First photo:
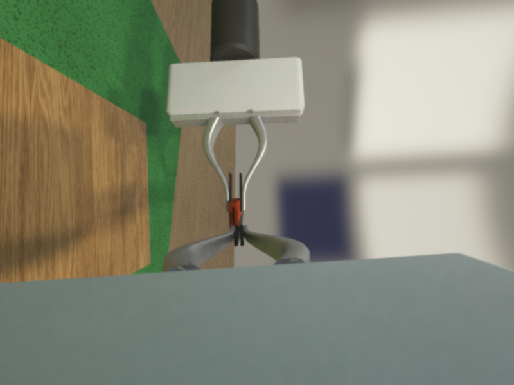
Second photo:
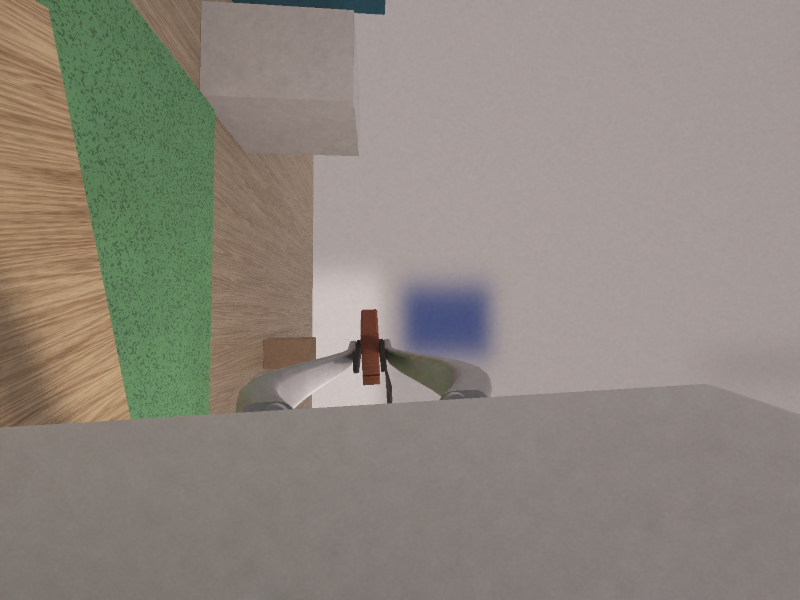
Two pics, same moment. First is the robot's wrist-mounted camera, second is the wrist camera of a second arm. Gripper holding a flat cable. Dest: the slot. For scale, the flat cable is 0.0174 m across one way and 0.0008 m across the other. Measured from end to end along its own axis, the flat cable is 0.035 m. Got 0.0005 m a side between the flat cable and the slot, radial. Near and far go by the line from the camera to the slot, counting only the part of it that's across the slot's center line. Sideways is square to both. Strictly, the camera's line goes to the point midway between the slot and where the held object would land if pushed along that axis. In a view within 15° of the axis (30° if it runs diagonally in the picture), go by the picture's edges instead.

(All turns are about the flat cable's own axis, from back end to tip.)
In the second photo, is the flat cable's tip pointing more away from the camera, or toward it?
toward
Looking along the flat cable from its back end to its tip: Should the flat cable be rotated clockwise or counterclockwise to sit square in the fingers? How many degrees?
6° counterclockwise
